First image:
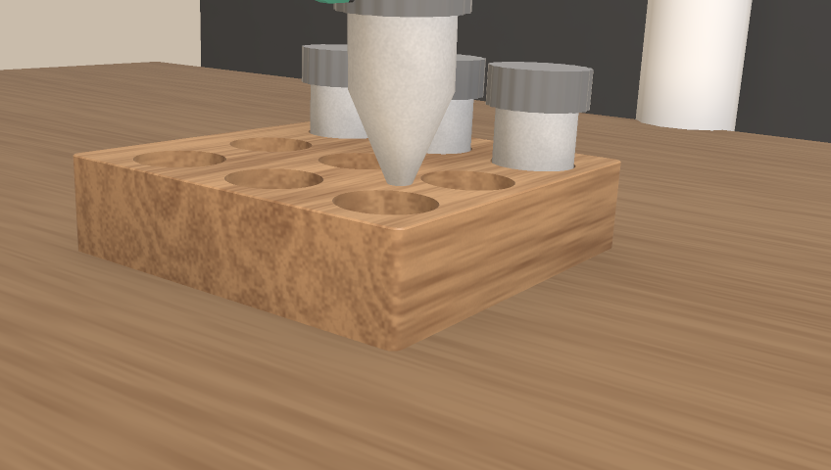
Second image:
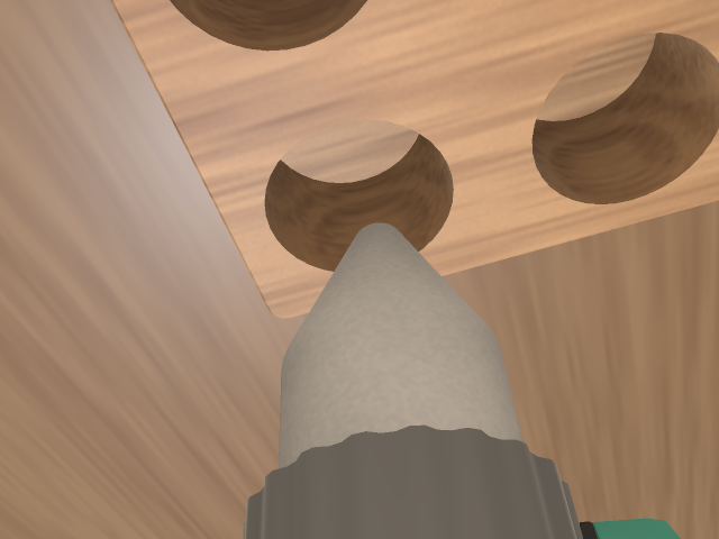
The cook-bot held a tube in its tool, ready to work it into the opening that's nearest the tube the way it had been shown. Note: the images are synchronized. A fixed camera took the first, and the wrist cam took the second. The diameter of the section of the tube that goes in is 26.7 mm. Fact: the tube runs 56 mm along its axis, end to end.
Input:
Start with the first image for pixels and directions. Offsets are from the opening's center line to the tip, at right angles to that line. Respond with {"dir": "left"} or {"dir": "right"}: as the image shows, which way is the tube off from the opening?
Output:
{"dir": "right"}

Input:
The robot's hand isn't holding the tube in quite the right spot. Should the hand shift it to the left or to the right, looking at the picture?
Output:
It should shift it to the left.

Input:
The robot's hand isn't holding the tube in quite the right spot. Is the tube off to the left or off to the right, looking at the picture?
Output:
It's off to the right.

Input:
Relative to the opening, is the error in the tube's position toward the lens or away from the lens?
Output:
Toward the lens

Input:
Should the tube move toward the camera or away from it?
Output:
away

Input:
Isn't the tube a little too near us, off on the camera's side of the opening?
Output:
Yes

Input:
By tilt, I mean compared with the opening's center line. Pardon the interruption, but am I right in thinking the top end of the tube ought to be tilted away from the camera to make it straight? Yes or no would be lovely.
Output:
Yes
